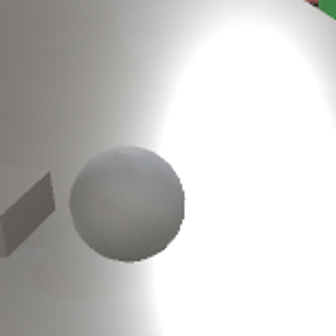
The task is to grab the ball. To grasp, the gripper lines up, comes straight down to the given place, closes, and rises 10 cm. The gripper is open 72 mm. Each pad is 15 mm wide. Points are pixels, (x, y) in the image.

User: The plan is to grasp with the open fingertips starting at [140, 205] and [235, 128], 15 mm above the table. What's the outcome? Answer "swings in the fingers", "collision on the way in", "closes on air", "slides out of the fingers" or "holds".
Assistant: collision on the way in
